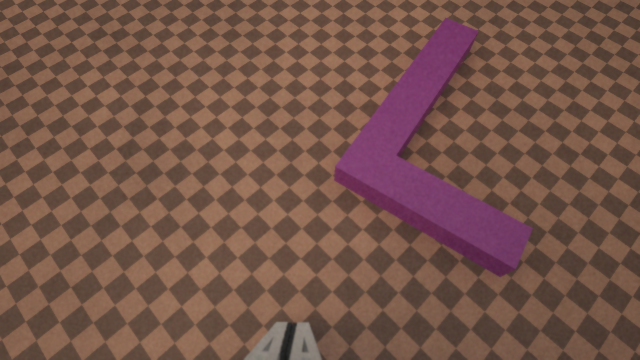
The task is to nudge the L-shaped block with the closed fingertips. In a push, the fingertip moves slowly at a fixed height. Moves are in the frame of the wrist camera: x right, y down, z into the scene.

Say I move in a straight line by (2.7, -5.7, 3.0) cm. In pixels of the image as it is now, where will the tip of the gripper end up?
(364, 163)

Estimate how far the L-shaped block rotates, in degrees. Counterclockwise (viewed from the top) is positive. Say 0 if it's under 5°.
-8
